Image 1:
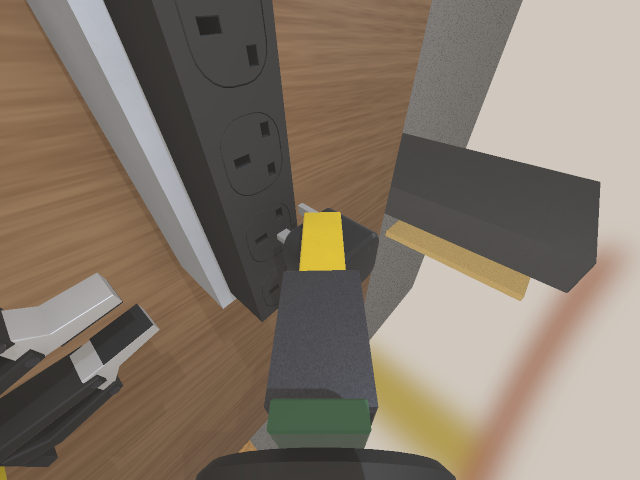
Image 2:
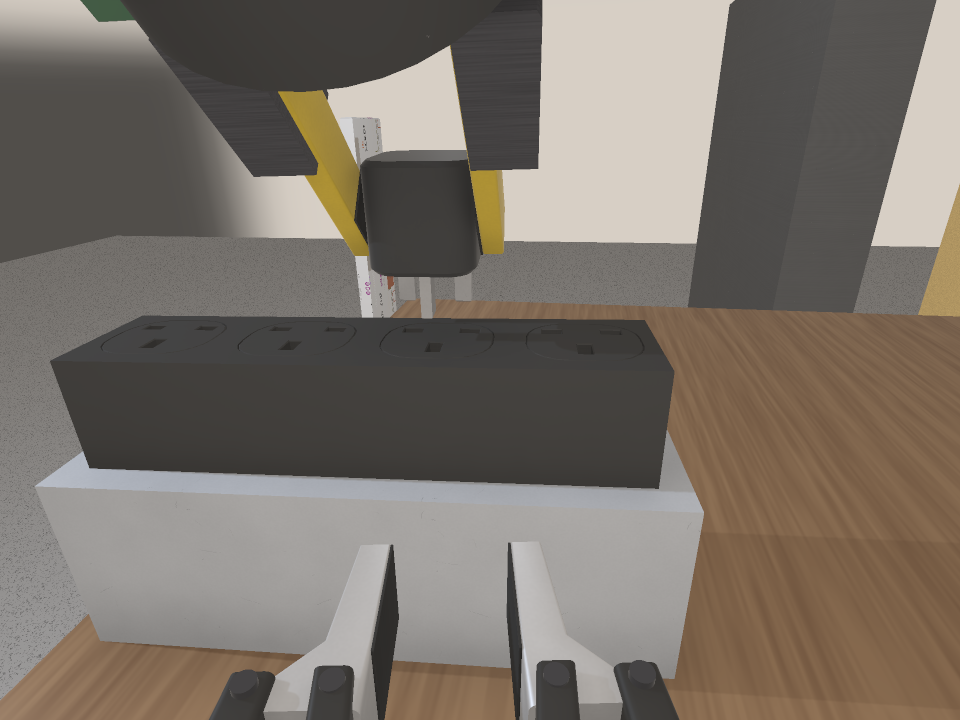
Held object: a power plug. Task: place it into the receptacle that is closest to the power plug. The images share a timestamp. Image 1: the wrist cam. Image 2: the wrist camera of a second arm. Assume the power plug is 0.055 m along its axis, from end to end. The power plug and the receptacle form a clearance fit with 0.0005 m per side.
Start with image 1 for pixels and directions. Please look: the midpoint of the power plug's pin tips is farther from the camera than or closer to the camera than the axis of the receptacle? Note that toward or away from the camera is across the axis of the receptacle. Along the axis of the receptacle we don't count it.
farther
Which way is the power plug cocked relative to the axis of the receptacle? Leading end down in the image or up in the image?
up
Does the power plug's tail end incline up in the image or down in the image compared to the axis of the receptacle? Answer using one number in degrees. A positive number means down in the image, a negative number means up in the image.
2.4
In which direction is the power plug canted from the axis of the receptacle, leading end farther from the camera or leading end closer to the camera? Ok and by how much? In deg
farther, 0.8°
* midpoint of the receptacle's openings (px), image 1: (270, 233)
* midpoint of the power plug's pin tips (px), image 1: (290, 227)
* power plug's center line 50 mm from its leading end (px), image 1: (349, 267)
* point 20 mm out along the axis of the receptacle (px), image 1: (291, 247)
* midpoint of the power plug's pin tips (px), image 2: (432, 308)
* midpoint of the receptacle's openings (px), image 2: (437, 339)
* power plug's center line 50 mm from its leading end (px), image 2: (424, 169)
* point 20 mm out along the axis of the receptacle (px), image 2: (434, 286)
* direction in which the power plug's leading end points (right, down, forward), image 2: [0.01, 0.90, 0.44]
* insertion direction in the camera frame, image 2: [0.02, 0.92, 0.40]
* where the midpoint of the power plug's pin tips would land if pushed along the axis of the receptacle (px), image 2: (433, 329)
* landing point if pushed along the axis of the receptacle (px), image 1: (281, 222)
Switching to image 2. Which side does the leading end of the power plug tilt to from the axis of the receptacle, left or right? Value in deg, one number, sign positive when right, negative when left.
-0.3
